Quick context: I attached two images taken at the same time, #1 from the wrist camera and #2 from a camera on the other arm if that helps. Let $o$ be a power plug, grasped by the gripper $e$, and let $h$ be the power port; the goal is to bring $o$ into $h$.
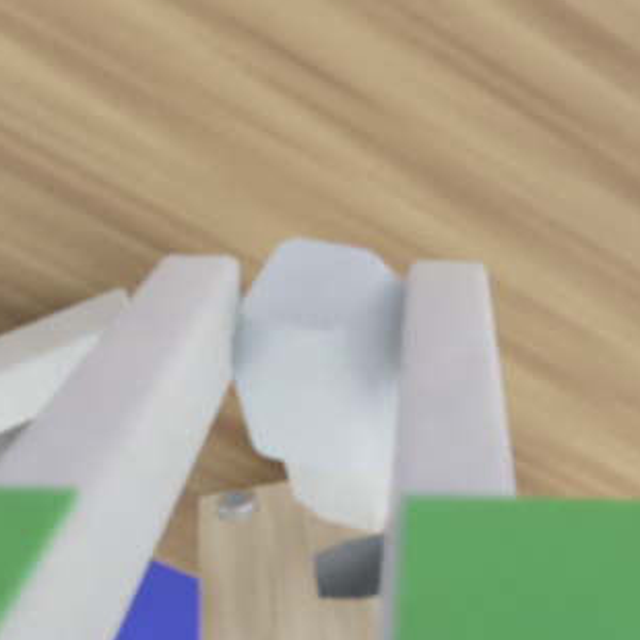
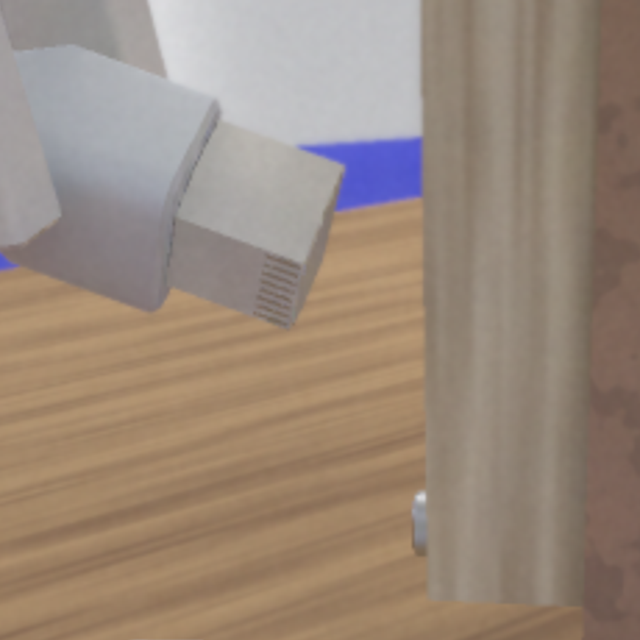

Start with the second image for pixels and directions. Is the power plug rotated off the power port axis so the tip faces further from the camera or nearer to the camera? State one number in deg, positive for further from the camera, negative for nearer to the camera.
7
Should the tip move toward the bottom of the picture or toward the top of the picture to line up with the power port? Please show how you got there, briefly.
Tip at (316, 256), power port at (455, 275)
Gap along the axis ≈ 14.0 mm
Pushed straight in, it lands at (456, 258)
Its miss has a component of 17.4 px toward the top of the picture
Scale that way ≈ 10.47 px/mm
Offset = 17.4 / 10.47 = 1.7 mm
Answer: Down
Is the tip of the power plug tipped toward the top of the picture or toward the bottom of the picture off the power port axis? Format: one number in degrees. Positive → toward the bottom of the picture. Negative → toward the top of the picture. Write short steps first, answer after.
Tip at (316, 256)
20 mm back along its center line: (126, 186)
If it were straight, that would be at (123, 253)
The difference has a component of 66.8 px toward the top of the picture
At about 10.33 px/mm, that's 66.8 / 10.33 = 6.5 mm
Its rear end leans asin(6.5 / 20) = 19° that way, so its tip points toward the bottom of the picture
Answer: 19
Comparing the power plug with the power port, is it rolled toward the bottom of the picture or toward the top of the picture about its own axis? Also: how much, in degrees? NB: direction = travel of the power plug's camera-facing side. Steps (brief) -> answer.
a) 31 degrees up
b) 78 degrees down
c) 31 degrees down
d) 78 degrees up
Across its tip, its midline runs from (298, 298) to (334, 215)
Matched to the power port, that would run from (306, 270) to (326, 243)
So it's rolled about 31° toward the bottom of the picture
Answer: c
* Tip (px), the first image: (354, 480)
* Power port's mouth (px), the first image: (362, 566)
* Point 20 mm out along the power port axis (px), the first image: (340, 435)
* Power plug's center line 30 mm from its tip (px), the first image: (317, 313)
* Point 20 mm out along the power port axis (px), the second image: (256, 272)
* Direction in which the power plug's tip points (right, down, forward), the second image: [0.94, 0.34, 0.04]
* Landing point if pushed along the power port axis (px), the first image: (369, 572)
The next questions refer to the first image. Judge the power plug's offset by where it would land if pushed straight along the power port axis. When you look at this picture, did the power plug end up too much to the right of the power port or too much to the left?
right
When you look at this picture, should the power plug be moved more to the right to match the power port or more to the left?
left
